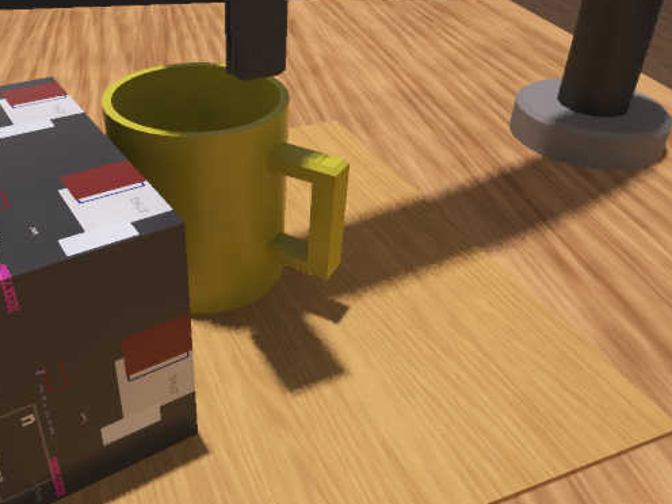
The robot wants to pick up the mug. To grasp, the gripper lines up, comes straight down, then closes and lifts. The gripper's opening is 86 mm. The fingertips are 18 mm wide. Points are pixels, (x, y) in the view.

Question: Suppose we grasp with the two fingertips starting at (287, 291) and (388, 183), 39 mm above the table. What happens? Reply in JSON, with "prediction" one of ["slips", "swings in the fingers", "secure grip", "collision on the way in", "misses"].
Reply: {"prediction": "secure grip"}
